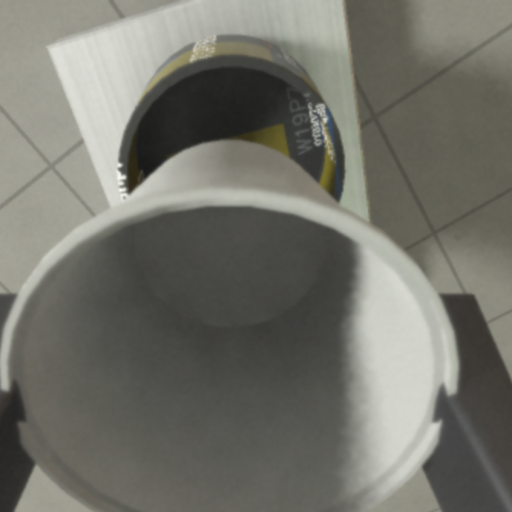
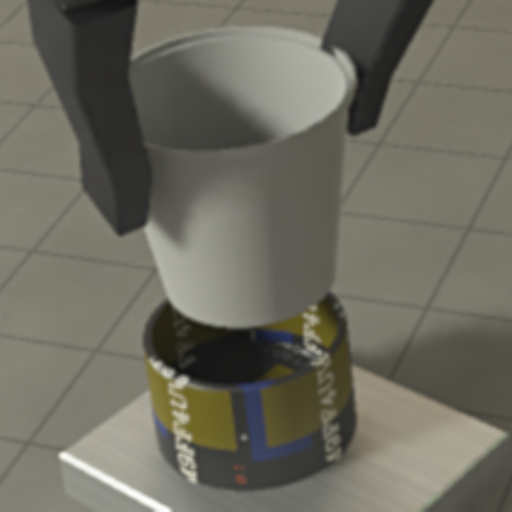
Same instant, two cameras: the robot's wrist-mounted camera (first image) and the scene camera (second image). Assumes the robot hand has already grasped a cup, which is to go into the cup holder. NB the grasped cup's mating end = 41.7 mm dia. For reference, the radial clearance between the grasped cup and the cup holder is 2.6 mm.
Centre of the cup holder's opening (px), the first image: (231, 182)
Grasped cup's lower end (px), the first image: (230, 244)
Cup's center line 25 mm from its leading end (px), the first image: (229, 305)
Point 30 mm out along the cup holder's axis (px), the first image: (232, 237)
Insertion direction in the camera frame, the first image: [0.00, -0.60, 0.80]
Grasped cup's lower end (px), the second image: (250, 276)
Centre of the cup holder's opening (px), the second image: (244, 327)
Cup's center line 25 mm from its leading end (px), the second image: (239, 187)
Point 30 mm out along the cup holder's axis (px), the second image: (231, 222)
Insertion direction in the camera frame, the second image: [0.12, 0.93, 0.34]
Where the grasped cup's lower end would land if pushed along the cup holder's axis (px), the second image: (258, 339)
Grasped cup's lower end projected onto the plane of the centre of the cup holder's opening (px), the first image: (230, 210)

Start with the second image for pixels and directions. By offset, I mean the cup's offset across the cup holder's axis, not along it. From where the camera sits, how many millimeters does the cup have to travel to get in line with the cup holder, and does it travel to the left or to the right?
3.1 mm, to the left

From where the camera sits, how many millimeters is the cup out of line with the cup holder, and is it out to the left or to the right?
3.1 mm, to the right

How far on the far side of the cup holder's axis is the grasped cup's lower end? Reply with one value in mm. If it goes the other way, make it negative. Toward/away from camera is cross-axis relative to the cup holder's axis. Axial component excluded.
-6.0

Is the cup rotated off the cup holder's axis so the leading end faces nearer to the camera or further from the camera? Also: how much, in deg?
0 degrees

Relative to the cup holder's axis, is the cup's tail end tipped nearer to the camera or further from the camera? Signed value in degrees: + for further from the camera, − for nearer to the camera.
0

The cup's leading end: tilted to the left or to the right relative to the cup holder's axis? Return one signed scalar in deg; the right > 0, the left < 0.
0
